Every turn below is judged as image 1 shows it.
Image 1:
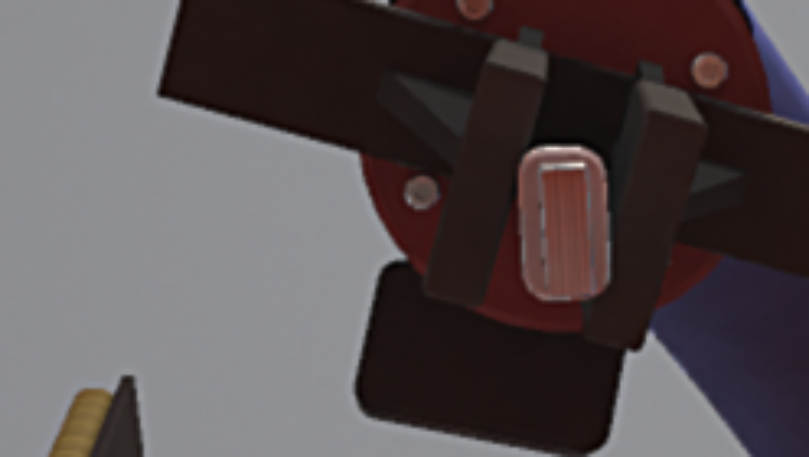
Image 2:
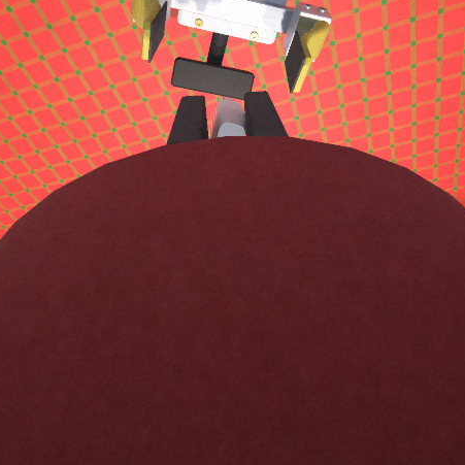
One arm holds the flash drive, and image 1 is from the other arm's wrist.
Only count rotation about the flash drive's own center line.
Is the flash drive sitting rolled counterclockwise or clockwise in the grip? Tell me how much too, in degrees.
Counterclockwise, 19.1°
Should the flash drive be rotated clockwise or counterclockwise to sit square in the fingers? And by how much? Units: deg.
Clockwise, 19.1°
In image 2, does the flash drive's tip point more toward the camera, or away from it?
Away
